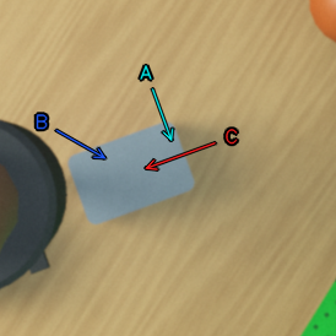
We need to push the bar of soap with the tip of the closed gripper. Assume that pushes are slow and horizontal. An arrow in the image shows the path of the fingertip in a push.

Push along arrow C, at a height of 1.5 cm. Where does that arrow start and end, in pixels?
From (215, 143) to (146, 168)

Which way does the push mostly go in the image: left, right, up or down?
left

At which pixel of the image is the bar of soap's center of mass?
(130, 172)

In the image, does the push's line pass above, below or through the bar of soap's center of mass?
Through it

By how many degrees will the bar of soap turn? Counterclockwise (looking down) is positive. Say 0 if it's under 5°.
0
